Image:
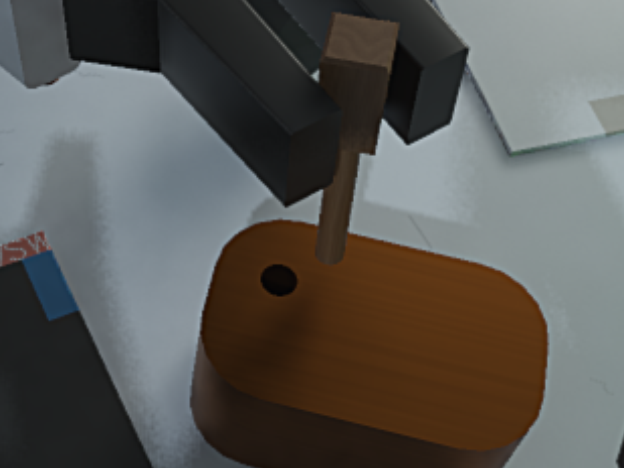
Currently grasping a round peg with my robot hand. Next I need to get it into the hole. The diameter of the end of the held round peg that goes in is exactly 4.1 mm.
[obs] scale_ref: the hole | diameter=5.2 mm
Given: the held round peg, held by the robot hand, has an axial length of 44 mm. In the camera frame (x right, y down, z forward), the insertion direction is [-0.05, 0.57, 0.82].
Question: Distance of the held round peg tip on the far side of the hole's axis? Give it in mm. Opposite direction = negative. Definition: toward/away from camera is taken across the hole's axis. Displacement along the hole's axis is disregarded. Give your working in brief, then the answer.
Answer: Leading end at [329, 253], hole at [279, 280]
Gap along the axis ≈ 4.2 mm
Pushed straight in, it lands at [324, 269]
Its miss has a component of 22.2 px to the far side
Scale that way ≈ 6.07 px/mm
Offset = 22.2 / 6.07 = 3.7 mm
Final answer: 3.7

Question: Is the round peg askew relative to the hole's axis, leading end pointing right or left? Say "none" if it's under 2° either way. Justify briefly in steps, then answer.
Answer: Leading end at [329, 253]
30 mm back along its center line: [349, 117]
If it were straight, that would be at [368, 121]
The difference has a component of 19.6 px left
At about 8.49 px/mm, that's 19.6 / 8.49 = 2.3 mm
Its rear end leans asin(2.3 / 30) = 4° that way, so its leading end points right
Final answer: right

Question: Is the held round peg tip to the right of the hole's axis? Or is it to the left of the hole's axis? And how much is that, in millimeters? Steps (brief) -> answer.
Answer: Leading end at [329, 253], hole at [279, 280]
Gap along the axis ≈ 4.2 mm
Pushed straight in, it lands at [324, 269]
Its miss has a component of 41.5 px right
Scale that way ≈ 7.18 px/mm
Offset = 41.5 / 7.18 = 5.8 mm
Final answer: right, 5.8 mm
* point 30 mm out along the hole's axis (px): [309, 154]
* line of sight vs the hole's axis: 31°
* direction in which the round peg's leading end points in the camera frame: [0.02, 0.58, 0.81]
